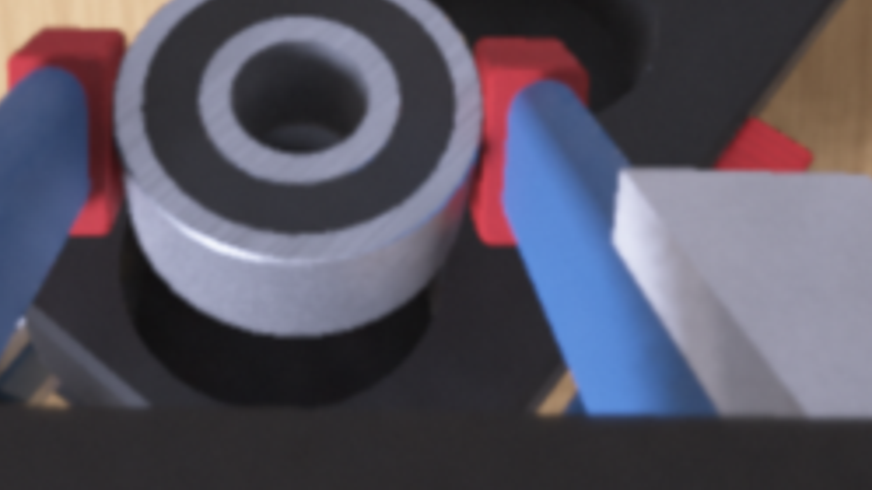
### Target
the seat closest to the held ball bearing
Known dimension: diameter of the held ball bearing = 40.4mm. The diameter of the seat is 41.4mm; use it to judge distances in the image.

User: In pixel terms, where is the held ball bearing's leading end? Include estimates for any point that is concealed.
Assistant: (299, 179)
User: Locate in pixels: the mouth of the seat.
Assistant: (283, 255)
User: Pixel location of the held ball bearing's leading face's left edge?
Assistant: (131, 180)
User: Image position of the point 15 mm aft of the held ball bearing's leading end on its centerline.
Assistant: (299, 111)
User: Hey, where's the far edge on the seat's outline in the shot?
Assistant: (283, 119)
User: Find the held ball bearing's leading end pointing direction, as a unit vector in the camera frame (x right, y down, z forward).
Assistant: [-0.05, 0.56, 0.83]
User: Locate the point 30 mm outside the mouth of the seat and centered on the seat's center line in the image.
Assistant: (281, 127)
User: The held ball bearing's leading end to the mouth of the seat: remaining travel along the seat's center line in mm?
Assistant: 11.9 mm
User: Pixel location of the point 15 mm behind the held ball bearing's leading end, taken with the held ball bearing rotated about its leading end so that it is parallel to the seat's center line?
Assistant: (299, 111)
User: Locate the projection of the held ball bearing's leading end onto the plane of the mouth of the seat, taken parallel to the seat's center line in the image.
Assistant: (298, 225)
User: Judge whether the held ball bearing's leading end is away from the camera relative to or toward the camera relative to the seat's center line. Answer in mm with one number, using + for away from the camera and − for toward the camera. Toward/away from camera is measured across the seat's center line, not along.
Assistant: 4.2
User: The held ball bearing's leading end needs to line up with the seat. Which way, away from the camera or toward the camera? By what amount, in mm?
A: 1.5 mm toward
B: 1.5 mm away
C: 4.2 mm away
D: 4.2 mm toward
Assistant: D
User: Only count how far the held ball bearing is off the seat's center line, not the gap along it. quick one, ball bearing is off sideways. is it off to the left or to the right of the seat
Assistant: to the right
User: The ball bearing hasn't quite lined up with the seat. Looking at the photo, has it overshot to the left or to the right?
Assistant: It has overshot to the right.
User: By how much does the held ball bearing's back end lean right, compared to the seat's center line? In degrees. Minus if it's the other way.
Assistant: 0
